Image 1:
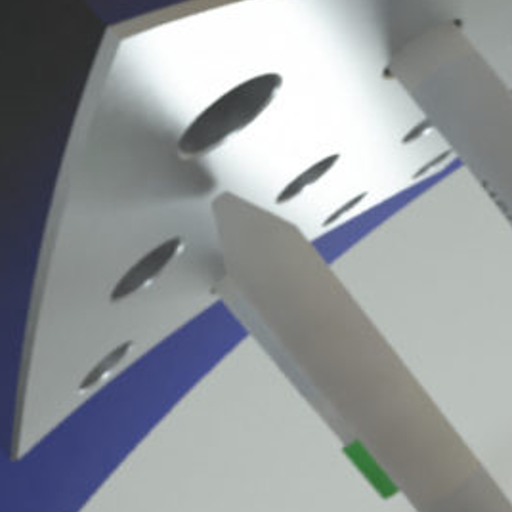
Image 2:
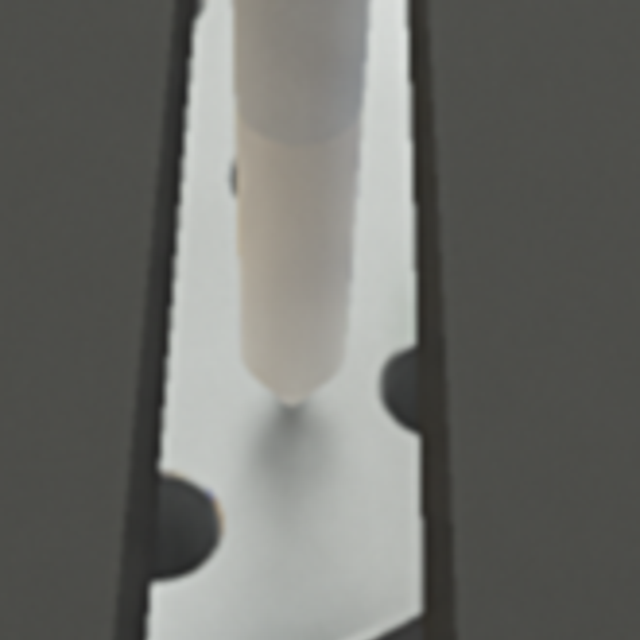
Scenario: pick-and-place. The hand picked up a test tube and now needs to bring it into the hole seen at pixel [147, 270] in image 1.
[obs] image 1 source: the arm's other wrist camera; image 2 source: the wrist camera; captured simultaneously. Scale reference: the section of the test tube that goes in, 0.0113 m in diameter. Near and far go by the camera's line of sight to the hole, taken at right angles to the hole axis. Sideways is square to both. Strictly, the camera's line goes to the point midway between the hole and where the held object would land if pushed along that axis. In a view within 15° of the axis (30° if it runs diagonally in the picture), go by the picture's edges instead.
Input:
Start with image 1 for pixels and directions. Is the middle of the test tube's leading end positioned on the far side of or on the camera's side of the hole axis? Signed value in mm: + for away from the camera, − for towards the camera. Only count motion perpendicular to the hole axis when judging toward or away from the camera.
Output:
-8.8
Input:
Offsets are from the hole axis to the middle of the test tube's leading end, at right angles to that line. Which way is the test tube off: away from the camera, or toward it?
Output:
toward
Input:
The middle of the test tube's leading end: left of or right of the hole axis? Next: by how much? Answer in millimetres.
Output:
Right, 13.8 mm
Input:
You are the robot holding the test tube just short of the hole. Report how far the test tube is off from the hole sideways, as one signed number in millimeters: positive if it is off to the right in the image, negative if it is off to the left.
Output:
+13.8 mm
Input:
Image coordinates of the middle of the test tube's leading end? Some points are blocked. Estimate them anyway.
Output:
x=219, y=197
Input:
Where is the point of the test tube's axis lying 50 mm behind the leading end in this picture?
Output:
x=437, y=472
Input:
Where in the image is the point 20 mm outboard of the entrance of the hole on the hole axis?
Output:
x=229, y=368
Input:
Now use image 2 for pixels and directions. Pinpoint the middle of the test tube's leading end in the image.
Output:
x=292, y=394
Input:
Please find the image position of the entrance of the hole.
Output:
x=439, y=386
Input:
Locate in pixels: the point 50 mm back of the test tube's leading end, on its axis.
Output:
x=299, y=110
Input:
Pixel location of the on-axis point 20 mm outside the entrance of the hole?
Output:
x=452, y=288
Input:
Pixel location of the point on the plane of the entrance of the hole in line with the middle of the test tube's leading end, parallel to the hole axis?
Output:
x=292, y=399
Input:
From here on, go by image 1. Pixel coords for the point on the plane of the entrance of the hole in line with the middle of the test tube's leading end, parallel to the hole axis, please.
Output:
x=214, y=192
